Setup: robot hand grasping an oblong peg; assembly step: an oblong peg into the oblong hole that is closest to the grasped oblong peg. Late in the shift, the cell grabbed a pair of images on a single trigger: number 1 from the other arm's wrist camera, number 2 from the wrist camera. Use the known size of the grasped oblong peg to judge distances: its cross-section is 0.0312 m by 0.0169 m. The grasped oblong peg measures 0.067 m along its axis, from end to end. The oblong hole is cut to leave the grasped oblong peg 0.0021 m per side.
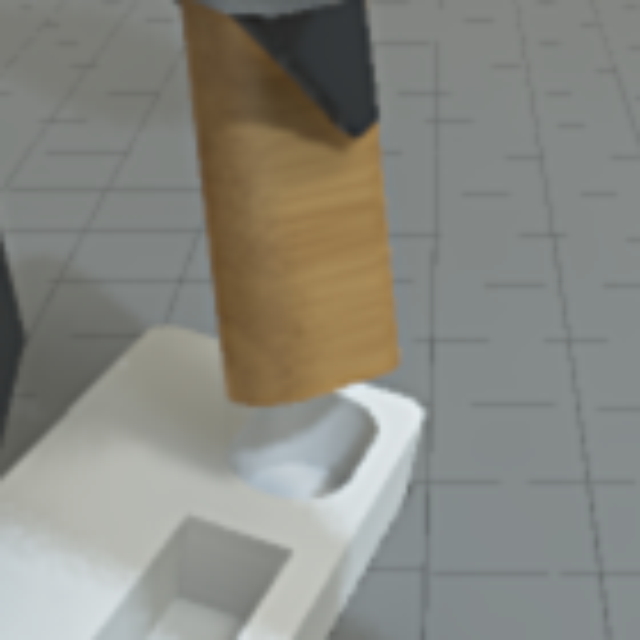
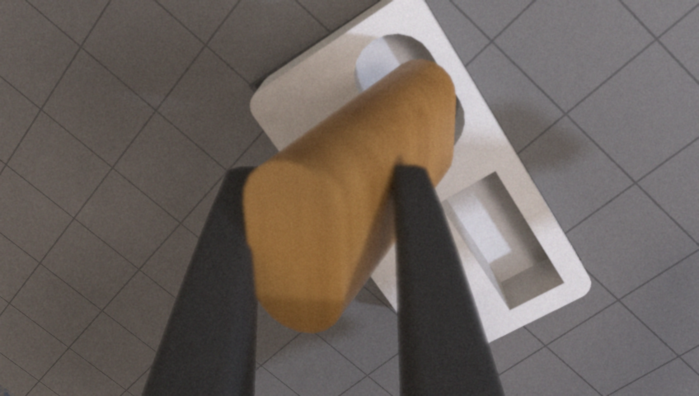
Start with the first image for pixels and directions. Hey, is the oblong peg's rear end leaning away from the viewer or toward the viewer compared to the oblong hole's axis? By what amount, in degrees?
away, 13 degrees

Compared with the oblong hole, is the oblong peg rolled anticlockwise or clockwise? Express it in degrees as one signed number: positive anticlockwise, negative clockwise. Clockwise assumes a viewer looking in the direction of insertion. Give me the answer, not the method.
-33

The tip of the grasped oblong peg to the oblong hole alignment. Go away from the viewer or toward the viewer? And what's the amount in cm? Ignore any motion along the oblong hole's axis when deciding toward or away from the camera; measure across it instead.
away, 0.32 cm

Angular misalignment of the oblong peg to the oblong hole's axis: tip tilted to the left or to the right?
right

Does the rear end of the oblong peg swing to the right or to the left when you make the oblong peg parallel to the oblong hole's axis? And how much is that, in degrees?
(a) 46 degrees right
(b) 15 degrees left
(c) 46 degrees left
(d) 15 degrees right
d
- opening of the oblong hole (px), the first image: x=304, y=440
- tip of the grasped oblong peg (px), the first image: x=314, y=378
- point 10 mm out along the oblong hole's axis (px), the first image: x=313, y=390
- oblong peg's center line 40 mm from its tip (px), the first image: x=288, y=132
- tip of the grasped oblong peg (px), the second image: x=420, y=123
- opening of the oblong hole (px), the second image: x=410, y=98
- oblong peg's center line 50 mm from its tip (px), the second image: x=335, y=208
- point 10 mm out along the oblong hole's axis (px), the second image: x=411, y=108
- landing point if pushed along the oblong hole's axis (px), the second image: x=418, y=107
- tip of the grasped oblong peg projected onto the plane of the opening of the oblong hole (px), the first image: x=301, y=450
